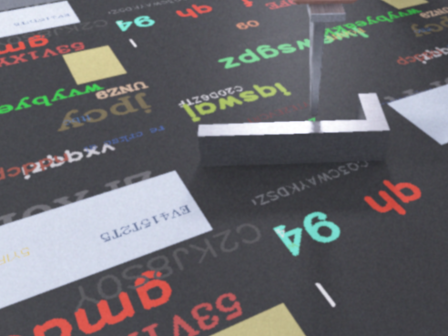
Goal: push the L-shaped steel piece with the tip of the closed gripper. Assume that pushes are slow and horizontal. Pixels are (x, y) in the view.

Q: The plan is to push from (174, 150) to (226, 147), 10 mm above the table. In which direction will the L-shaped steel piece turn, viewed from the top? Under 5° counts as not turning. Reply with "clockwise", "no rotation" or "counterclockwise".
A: no rotation
